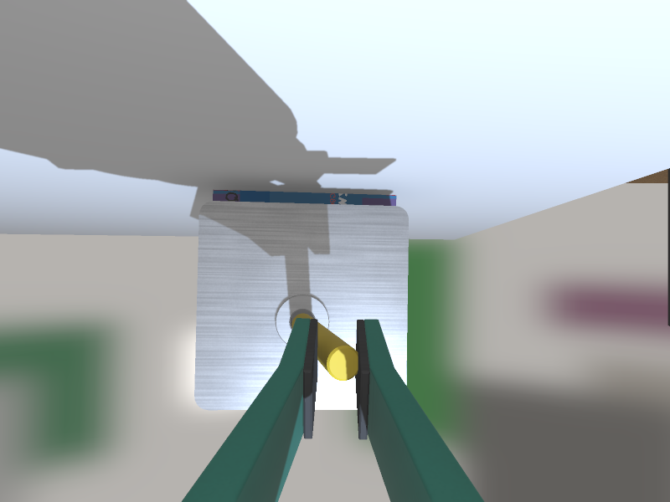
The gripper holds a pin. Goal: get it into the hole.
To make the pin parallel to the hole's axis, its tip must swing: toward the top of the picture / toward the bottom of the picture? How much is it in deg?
0.2° down
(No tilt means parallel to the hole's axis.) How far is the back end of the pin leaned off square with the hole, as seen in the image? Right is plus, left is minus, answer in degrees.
8.9°
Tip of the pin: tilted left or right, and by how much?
Left by 8.9°
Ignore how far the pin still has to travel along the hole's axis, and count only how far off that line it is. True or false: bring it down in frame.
False
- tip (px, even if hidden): (302, 324)
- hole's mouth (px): (302, 321)
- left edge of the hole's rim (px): (290, 322)
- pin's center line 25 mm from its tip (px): (311, 332)
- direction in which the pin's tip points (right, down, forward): [-0.23, 0.02, 0.97]
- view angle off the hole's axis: 7.9°
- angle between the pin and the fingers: 23.0°
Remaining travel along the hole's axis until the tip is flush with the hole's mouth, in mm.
Hard to tell when looking along the axis: about 0 to 7 mm. A side view would settle it.
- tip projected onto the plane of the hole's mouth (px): (302, 323)
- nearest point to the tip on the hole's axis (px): (302, 322)
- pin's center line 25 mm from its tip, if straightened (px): (302, 332)
